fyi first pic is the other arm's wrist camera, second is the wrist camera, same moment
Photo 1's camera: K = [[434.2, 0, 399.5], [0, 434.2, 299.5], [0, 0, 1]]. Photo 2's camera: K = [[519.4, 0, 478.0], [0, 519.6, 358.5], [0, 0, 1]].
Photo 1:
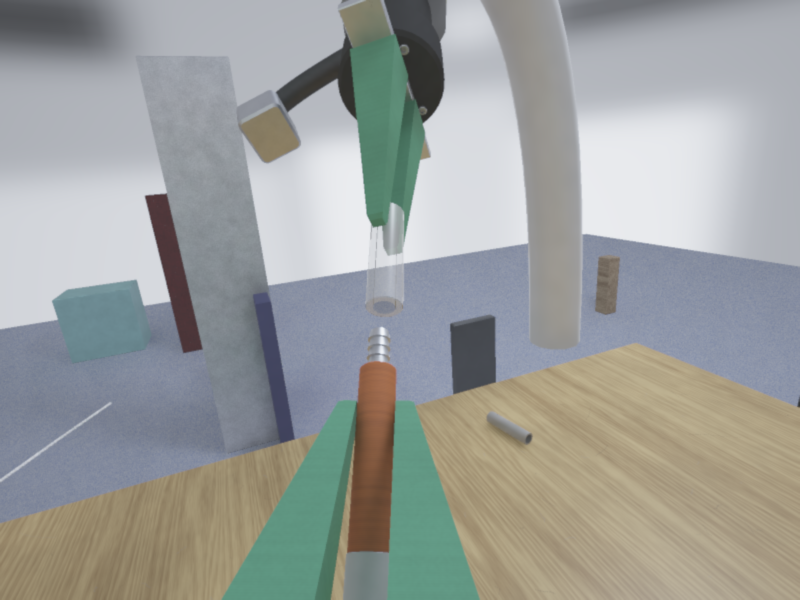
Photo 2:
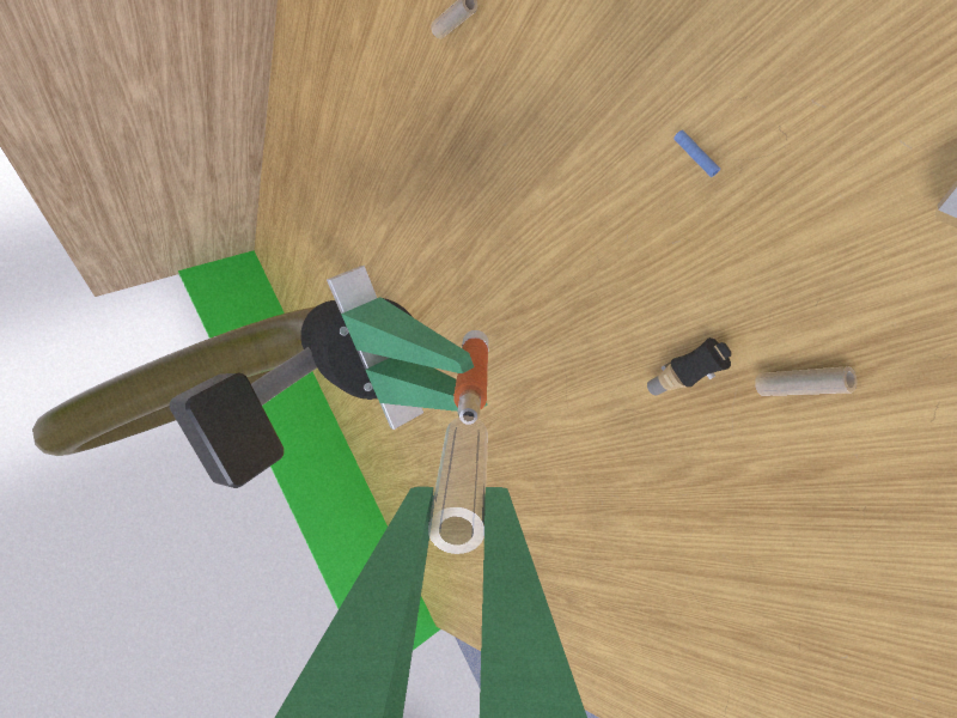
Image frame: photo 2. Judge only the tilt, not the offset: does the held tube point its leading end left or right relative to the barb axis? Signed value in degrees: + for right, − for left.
+0.4
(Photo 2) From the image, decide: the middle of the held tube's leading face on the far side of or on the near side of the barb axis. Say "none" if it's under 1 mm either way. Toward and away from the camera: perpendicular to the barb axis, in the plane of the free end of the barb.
Far side
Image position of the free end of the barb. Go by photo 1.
(379, 332)
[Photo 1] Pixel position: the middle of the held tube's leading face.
(384, 307)
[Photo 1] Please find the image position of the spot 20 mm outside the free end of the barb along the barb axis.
(381, 284)
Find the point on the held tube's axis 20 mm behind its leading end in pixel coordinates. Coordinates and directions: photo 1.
(385, 263)
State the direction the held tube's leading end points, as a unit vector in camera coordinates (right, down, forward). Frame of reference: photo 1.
[-0.01, 0.82, -0.57]
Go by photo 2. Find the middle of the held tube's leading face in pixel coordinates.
(466, 434)
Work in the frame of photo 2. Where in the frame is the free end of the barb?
(468, 416)
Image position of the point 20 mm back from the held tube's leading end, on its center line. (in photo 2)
(463, 469)
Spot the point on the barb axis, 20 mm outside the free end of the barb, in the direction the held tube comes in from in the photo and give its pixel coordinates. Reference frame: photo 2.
(465, 447)
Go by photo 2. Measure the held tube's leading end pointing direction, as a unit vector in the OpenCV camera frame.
[0.03, -0.35, 0.93]
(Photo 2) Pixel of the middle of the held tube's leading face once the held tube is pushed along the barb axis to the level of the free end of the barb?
(468, 420)
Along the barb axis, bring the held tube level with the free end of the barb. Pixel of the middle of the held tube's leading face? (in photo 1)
(383, 331)
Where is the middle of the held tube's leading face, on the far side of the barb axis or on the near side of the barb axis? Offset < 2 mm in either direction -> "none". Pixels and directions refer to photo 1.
none
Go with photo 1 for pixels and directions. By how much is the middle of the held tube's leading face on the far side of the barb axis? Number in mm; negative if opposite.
-1
